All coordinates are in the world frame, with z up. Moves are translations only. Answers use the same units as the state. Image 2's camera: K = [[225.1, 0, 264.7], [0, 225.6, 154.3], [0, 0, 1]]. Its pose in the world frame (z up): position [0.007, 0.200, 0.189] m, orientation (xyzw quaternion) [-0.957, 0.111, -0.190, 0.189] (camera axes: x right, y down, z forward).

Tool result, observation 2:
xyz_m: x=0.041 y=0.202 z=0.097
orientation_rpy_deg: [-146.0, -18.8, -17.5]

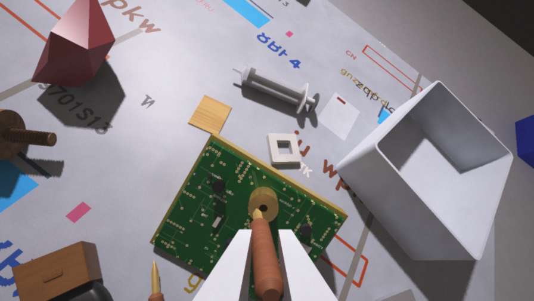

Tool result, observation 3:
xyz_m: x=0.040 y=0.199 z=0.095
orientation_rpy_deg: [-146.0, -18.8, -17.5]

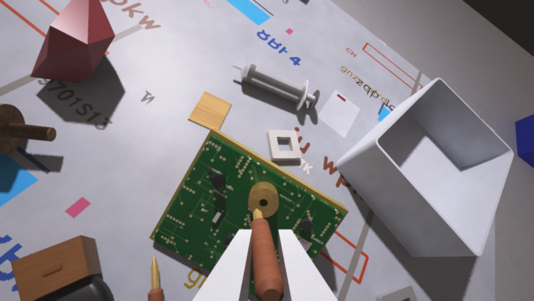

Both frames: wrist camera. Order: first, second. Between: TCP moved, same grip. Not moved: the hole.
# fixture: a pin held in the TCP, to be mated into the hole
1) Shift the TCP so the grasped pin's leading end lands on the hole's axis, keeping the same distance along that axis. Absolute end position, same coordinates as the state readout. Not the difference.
x=0.043 y=0.198 z=0.096
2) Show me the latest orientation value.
[-146.0, -18.8, -17.5]
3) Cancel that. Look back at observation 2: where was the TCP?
x=0.041 y=0.202 z=0.097
